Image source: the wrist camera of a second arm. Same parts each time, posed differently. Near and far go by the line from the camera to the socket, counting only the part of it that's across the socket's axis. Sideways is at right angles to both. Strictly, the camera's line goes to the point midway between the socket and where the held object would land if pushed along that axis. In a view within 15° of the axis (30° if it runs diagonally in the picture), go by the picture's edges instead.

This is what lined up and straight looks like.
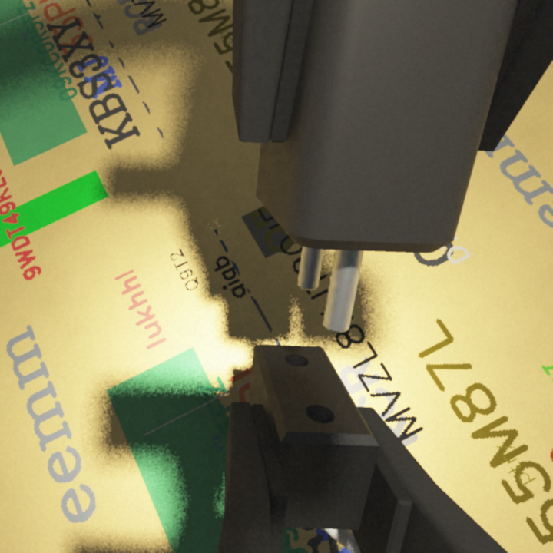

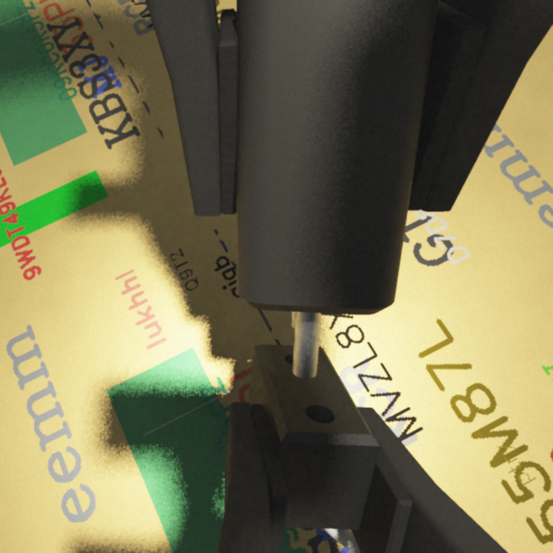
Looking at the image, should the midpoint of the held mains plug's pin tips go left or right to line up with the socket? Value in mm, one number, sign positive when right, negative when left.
+2.0
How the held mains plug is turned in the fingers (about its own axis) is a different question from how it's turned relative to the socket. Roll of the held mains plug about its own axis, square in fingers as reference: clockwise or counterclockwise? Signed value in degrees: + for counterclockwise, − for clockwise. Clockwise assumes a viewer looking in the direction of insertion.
-7
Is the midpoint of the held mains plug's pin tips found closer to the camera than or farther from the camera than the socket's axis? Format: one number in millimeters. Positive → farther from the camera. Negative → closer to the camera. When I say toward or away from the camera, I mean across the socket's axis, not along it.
+0.8
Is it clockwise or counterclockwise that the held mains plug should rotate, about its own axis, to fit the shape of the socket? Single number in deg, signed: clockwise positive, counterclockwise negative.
-12
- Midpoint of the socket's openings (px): (307, 384)

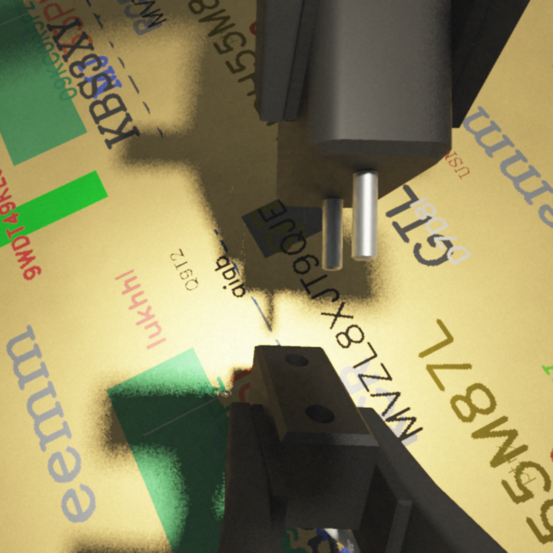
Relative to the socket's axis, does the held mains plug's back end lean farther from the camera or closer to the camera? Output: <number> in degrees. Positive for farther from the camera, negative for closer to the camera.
+24
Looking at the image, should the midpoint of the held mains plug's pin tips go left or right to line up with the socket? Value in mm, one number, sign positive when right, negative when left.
-3.7
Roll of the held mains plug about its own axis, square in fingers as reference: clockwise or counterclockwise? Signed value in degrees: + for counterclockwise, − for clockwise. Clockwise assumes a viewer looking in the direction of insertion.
0
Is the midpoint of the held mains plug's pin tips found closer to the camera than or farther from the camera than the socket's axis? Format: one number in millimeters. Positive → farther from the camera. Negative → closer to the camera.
+8.8
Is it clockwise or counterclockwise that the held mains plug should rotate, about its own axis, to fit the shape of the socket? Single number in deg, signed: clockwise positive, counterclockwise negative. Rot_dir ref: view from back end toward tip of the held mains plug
-2
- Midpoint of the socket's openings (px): (307, 384)

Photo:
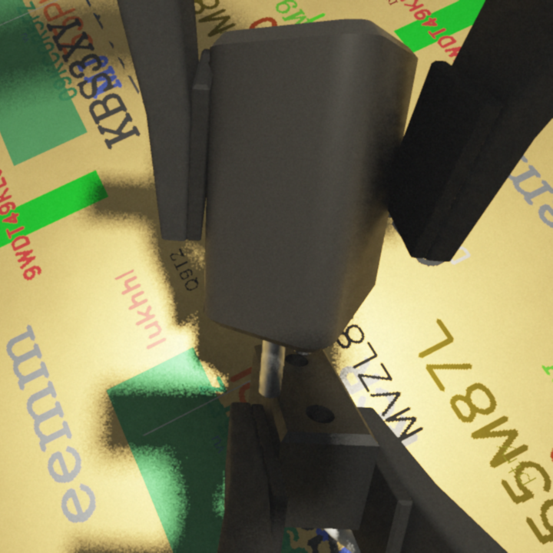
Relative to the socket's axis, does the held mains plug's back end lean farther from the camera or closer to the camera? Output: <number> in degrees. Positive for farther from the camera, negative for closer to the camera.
-2
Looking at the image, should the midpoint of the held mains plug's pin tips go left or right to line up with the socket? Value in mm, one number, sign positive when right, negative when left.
+4.5
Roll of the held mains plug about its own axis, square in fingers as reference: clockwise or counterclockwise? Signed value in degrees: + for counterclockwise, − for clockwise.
-30
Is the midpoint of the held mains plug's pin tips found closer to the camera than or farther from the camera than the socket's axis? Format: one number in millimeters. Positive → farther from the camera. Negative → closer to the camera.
+2.8
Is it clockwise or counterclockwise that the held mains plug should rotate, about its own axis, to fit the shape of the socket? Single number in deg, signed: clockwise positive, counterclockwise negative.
-34
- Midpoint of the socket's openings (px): (307, 384)

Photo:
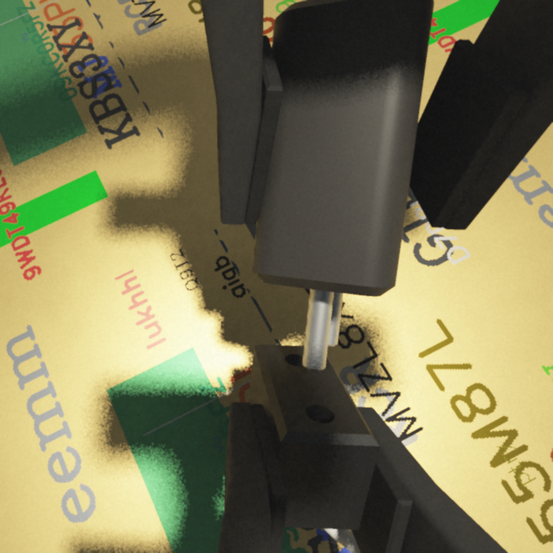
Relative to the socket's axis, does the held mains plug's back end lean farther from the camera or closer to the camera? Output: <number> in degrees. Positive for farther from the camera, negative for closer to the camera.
+12
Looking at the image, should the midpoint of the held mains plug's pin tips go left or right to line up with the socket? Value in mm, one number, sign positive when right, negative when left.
-1.8
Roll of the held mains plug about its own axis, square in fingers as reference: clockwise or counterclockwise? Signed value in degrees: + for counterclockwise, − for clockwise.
-26
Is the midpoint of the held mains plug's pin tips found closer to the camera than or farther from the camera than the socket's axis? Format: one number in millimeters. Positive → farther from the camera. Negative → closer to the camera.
+4.6
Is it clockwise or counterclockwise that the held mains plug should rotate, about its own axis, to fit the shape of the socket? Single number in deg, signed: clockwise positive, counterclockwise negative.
-26
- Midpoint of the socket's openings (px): (307, 384)

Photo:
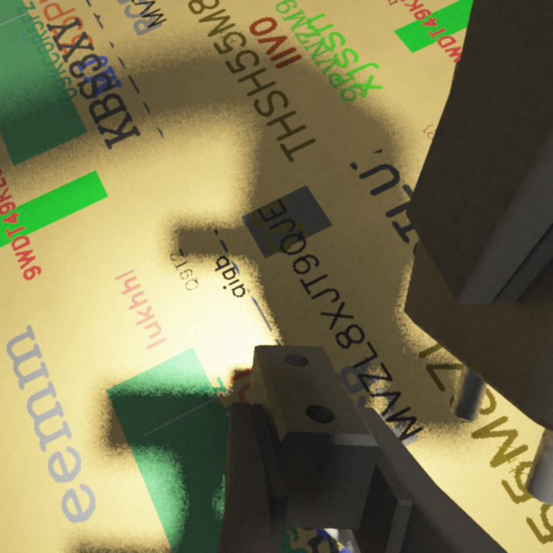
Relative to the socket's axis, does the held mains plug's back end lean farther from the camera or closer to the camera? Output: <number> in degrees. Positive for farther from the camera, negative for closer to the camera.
+2
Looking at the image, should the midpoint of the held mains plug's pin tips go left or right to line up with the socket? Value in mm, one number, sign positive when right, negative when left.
-33.1
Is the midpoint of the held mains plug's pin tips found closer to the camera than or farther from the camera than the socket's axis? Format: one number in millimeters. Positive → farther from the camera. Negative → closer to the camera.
-1.2
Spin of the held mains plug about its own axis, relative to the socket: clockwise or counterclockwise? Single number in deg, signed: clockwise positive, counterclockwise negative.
0
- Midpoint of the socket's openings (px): (307, 384)

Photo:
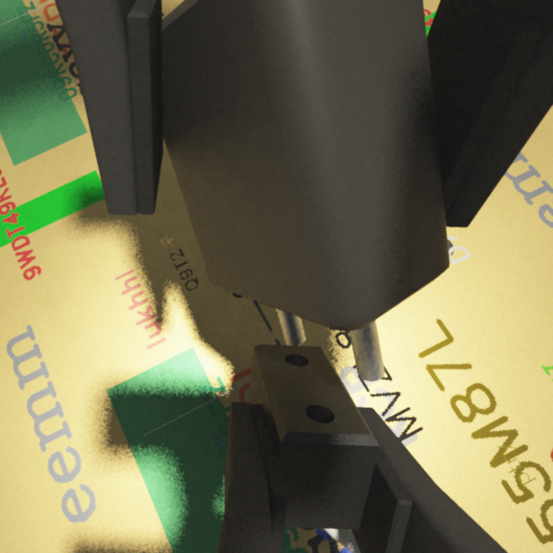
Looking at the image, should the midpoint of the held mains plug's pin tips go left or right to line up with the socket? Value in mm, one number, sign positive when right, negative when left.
-3.4
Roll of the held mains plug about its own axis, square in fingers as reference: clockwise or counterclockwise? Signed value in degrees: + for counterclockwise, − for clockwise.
+30
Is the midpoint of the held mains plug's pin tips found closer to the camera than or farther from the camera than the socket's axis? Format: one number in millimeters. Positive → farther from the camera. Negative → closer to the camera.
-3.7
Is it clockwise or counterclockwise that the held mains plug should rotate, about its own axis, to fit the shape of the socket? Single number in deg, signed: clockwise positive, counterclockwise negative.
+30
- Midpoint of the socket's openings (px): (307, 384)

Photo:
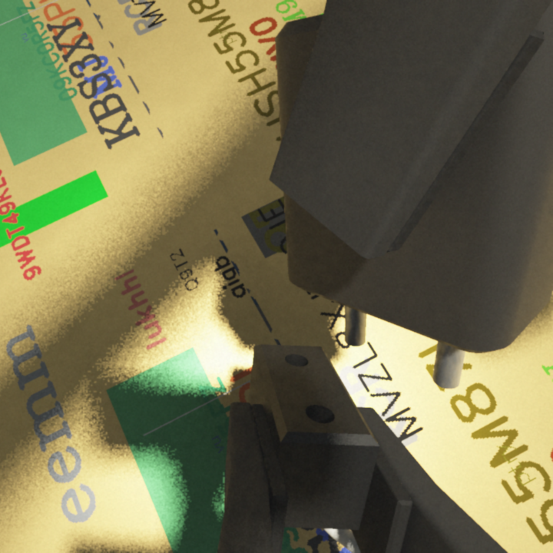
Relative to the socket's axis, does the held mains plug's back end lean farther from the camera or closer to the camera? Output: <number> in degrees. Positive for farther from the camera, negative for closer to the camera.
-11
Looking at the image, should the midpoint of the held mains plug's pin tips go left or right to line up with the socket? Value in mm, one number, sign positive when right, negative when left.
-15.9
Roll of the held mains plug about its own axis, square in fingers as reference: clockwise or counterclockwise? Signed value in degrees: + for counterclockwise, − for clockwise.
+4
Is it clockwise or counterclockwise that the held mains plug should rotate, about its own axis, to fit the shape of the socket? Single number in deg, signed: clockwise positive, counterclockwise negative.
+37
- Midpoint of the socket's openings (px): (307, 384)
